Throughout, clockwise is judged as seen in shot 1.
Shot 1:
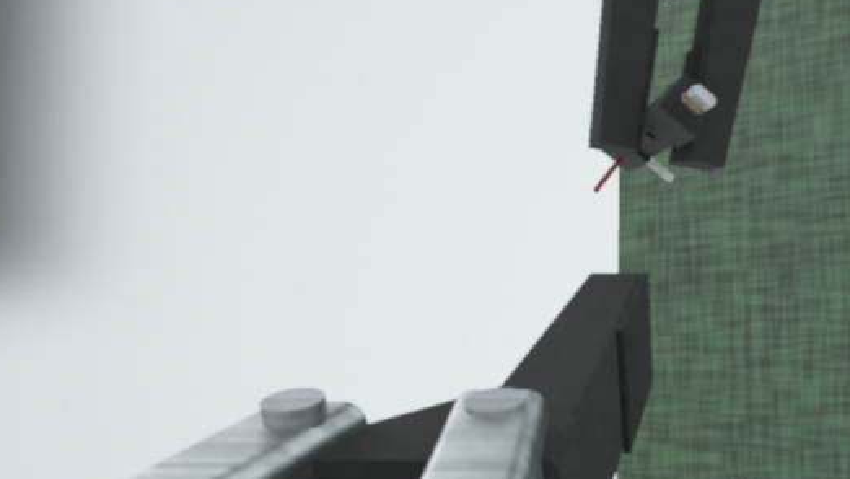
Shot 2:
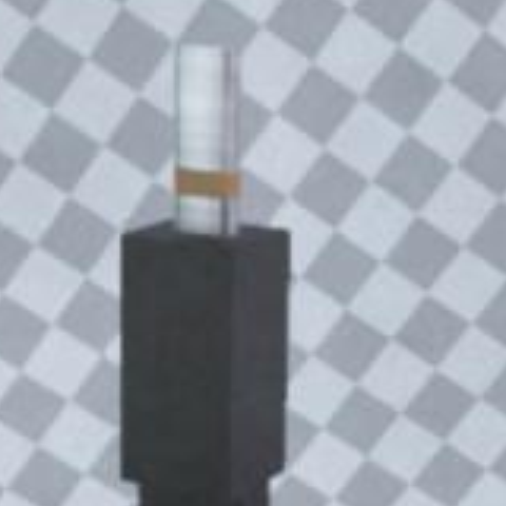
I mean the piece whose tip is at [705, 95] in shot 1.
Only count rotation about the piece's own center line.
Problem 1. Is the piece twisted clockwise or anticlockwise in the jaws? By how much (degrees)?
clockwise, 28.8°
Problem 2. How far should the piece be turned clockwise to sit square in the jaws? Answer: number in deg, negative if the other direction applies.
-28.8
